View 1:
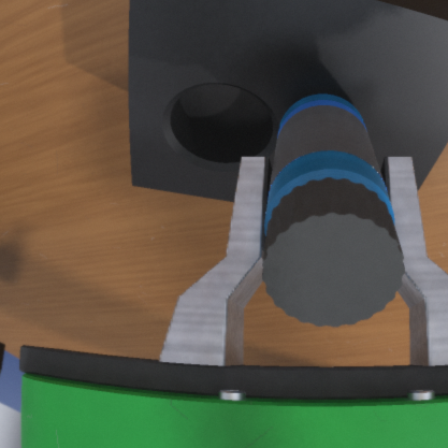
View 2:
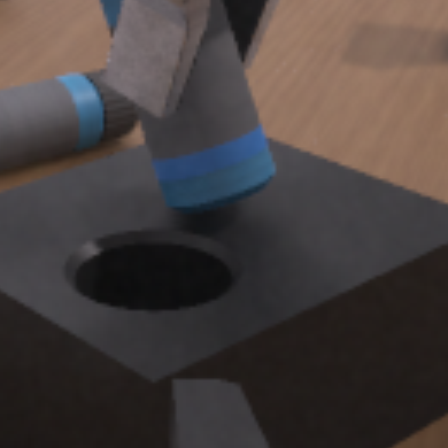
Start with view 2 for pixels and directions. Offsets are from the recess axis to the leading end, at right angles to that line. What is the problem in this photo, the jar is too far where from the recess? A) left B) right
B
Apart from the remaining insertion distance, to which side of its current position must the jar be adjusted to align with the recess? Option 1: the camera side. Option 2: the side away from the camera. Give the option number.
1
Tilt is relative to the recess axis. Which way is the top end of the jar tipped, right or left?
It's tipped left.
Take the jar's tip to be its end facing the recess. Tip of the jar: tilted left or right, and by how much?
Right by 18°
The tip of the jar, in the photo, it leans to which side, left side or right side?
right
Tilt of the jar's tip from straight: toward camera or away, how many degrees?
Toward, 13°
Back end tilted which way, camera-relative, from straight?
Away from the camera.
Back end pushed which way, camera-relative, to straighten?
Toward the camera.
